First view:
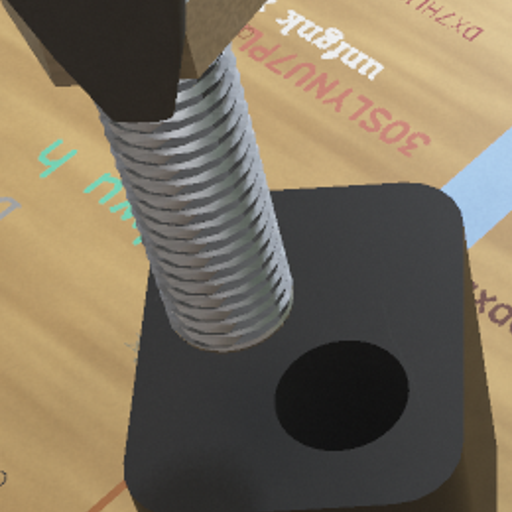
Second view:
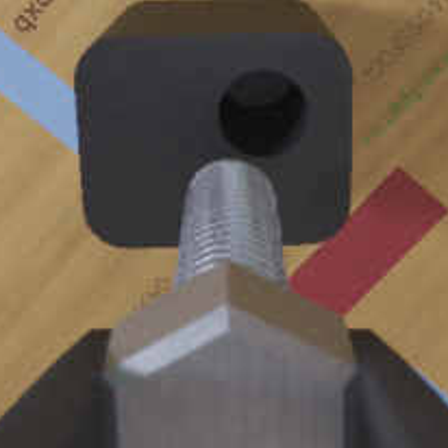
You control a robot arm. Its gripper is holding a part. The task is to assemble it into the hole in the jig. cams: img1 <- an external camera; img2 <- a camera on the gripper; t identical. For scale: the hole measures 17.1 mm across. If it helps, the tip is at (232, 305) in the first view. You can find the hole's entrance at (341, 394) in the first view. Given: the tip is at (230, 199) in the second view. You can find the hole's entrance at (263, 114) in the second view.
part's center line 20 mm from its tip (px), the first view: (201, 201)
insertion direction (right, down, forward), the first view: [0.03, 0.65, 0.76]
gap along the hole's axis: 11.4 mm
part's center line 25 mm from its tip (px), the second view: (230, 263)
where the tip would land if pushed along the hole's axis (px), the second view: (230, 176)
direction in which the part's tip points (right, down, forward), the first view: [0.03, 0.65, 0.76]
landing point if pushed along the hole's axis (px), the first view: (248, 359)
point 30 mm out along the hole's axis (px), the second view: (271, 168)
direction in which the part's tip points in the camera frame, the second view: [0.00, -0.22, 0.98]

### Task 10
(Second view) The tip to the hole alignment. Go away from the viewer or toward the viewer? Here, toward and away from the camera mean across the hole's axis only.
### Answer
toward

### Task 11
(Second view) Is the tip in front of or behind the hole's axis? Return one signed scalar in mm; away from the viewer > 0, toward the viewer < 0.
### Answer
12.0
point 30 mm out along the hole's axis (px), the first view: (304, 244)

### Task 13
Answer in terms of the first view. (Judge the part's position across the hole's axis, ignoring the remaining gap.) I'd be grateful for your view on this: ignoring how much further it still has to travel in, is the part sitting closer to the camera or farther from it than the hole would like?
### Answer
farther

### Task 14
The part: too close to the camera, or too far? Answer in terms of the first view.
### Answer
Too far
